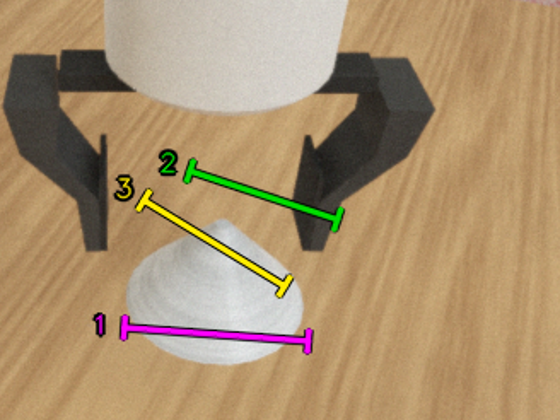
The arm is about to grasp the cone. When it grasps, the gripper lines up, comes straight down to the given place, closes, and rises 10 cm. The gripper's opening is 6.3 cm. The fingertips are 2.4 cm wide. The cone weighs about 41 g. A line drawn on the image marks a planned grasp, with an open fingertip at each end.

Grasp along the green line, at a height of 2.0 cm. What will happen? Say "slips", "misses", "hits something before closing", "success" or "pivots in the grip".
misses
